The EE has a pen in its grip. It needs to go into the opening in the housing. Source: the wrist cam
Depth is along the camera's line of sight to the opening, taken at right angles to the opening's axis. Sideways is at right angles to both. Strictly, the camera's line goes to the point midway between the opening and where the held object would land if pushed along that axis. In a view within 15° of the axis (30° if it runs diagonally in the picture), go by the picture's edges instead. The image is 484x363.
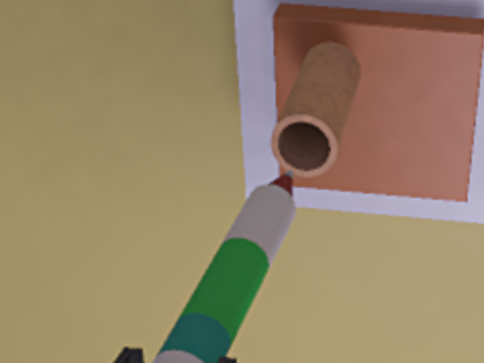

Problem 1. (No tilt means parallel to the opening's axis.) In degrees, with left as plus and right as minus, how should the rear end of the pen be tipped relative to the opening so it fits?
-4°

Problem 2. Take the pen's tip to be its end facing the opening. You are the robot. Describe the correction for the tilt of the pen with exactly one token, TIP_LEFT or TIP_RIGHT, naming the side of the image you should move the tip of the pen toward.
TIP_LEFT

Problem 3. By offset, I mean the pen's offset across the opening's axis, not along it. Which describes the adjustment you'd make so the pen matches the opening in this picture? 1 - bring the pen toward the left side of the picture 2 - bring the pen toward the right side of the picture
2

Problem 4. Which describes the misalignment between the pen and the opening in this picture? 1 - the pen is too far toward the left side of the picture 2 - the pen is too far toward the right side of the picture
1

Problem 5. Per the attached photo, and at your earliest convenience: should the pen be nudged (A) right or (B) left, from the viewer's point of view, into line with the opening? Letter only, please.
A
